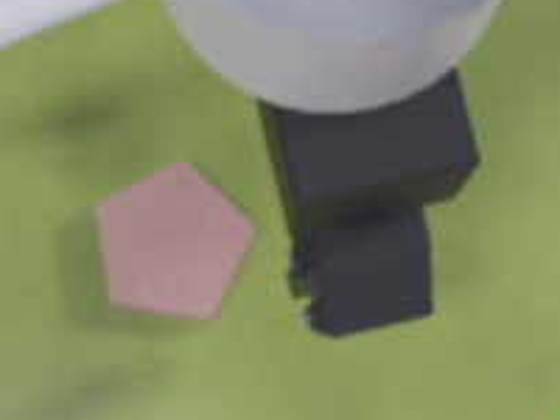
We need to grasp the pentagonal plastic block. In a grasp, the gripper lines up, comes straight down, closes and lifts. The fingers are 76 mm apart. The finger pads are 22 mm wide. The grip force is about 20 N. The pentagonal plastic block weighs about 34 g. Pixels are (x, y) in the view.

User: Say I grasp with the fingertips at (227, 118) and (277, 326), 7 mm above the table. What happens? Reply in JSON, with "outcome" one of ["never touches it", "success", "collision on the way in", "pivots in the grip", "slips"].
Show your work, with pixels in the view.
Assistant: Way in: clear.
The fingers overlap it by 12 mm from their tips.
They meet a corner or a slope.
That's too steep for friction to hold.
Answer: {"outcome": "slips"}
